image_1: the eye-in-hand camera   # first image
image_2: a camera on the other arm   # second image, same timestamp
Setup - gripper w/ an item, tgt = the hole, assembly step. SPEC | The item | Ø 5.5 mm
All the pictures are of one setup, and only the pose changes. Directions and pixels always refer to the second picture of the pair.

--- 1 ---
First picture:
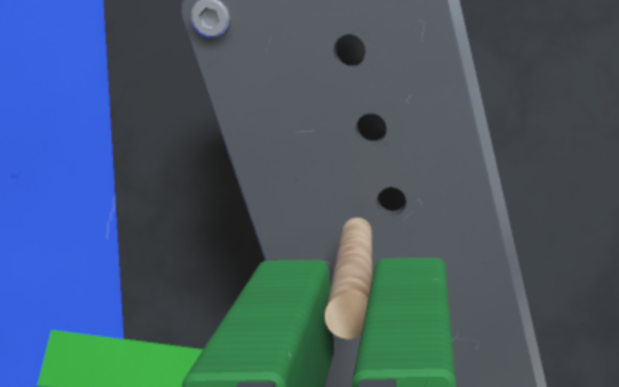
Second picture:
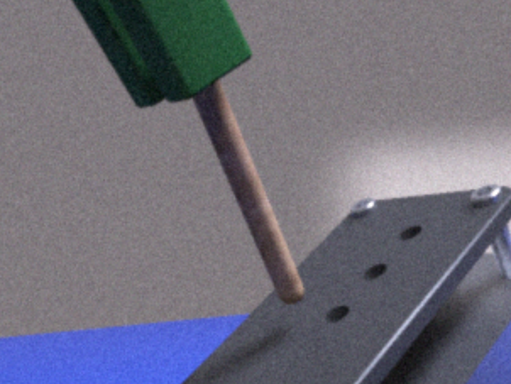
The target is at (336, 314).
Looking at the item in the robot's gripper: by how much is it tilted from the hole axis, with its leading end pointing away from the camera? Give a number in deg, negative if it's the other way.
+2

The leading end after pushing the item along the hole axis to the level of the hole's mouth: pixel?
(305, 320)

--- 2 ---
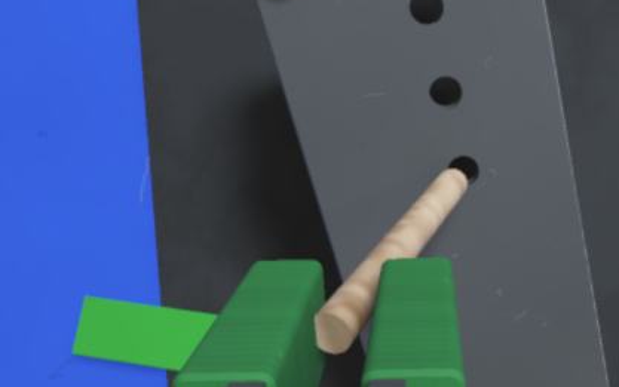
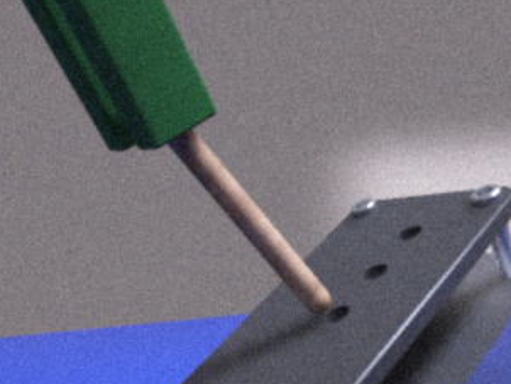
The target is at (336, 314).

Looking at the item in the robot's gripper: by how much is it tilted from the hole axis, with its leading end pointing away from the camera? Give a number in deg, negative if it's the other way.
-15

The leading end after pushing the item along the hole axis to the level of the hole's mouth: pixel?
(329, 316)

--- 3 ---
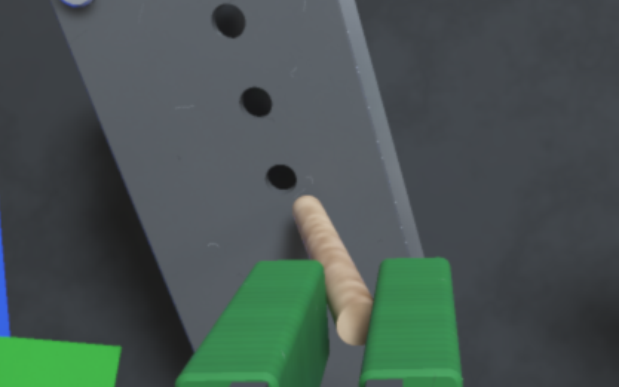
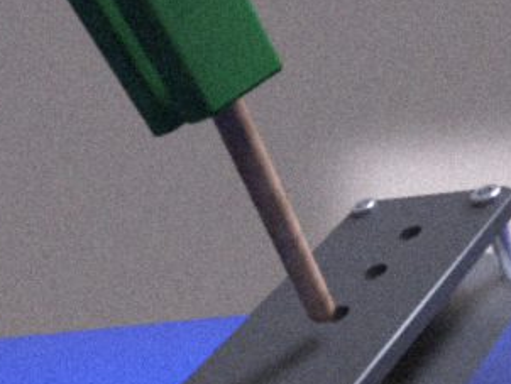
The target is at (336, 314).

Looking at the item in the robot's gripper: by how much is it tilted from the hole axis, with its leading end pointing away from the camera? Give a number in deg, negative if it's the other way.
+9

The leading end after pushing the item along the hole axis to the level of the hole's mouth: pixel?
(332, 332)

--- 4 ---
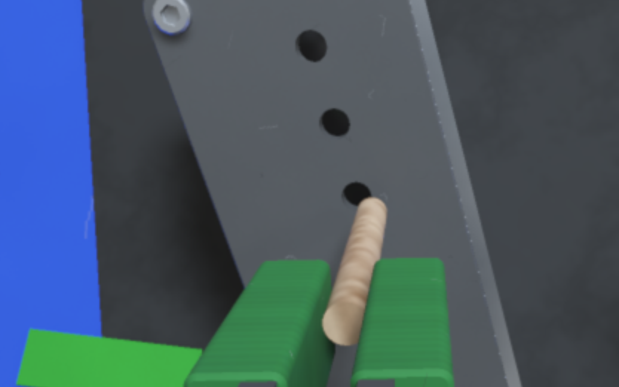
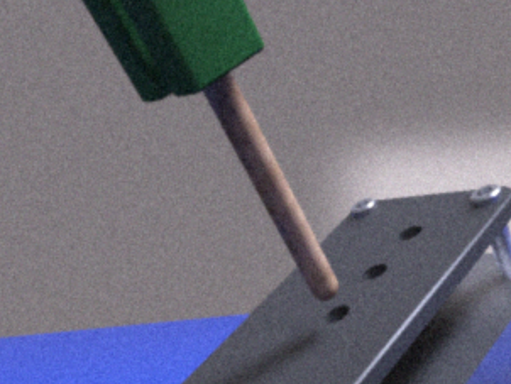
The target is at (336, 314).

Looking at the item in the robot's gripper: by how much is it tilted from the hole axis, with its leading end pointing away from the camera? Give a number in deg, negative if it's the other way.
0

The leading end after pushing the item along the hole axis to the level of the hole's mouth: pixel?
(342, 320)

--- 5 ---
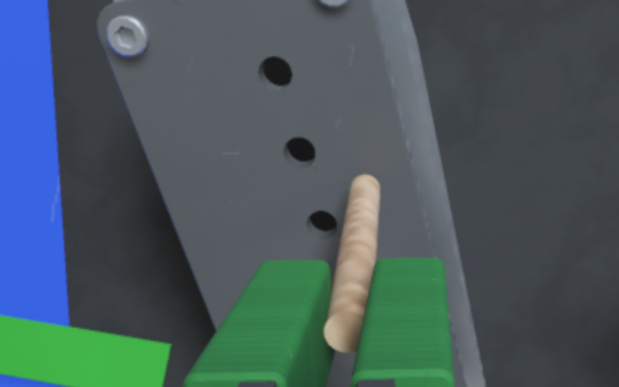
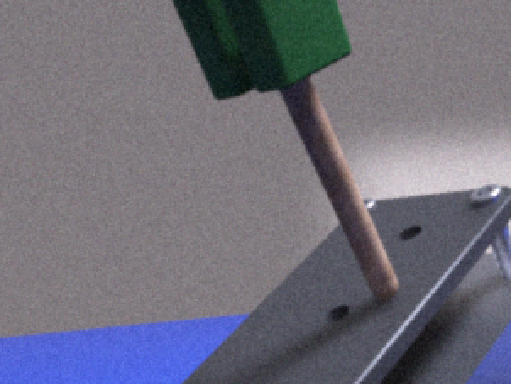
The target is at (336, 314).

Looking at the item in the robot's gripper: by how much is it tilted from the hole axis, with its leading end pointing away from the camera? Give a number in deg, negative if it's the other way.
+2

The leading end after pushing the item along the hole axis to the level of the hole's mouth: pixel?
(389, 297)
